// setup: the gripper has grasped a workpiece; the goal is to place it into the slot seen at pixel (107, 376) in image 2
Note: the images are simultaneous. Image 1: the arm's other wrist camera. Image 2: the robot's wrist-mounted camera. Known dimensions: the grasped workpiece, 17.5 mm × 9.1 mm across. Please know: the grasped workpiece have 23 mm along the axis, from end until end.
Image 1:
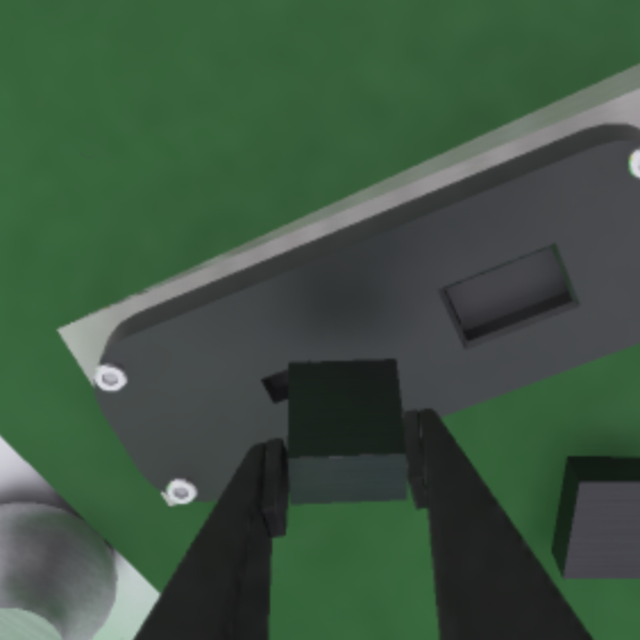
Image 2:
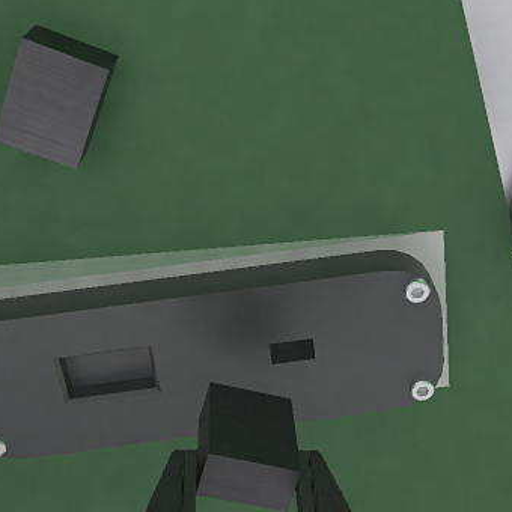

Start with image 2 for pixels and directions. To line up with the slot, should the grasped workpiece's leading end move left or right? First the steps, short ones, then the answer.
Leading end at (245, 408), slot at (107, 376)
Gap along the axis ≈ 12.7 mm
Pushed straight in, it lands at (243, 370)
Its miss has a component of 135.1 px right
Scale that way ≈ 4.55 px/mm
Offset = 135.1 / 4.55 = 29.7 mm
Final answer: Left
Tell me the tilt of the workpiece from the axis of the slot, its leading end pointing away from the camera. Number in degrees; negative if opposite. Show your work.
If it were straight, the workpiece would be seen about 41° from end-on
It's seen about 34° from end-on
Its rear end leans 41 - 34 = 7° toward the camera, so its leading end points away from the camera
Final answer: 7
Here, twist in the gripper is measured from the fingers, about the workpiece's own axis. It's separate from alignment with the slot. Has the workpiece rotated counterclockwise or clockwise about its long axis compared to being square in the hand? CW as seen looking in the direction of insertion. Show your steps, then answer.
Across its leading end, its midline runs from (204, 400) to (285, 417)
Square in the fingers, that would run from (203, 408) to (286, 409)
So it's rolled about 12° clockwise
Final answer: Clockwise
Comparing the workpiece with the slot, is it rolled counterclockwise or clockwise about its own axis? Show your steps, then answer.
Across its leading end, its midline runs from (204, 400) to (285, 417)
Matched to the slot, that would run from (203, 414) to (286, 402)
So it's rolled about 23° clockwise
Final answer: Clockwise
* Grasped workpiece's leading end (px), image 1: (343, 382)
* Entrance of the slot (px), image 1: (509, 297)
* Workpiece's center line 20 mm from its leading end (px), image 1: (347, 464)
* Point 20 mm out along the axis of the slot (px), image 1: (526, 356)
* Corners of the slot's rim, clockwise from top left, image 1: (444, 292), (552, 249), (574, 303), (467, 344)
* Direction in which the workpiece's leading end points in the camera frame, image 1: [-0.04, -0.54, 0.84]
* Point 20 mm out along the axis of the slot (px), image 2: (94, 441)
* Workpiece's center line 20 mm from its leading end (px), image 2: (247, 471)
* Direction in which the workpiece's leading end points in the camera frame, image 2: [-0.08, -0.29, 0.95]
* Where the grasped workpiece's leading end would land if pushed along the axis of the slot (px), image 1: (342, 344)
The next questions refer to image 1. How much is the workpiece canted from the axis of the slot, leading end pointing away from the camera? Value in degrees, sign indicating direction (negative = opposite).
-7
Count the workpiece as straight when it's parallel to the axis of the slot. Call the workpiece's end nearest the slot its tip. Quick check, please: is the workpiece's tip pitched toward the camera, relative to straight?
Yes
